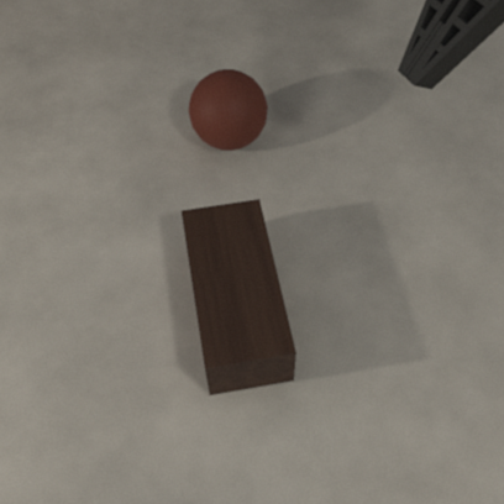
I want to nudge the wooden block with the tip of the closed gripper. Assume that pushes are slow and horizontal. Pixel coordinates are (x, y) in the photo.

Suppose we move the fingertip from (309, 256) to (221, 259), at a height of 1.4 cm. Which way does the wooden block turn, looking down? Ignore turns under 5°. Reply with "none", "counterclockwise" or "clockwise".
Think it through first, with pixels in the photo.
In the photo, it goes mostly left.
The center of mass is at (235, 292).
The push's line passes above the center of mass.
Pushing left, above the center of mass, turns it counterclockwise.
Answer: counterclockwise
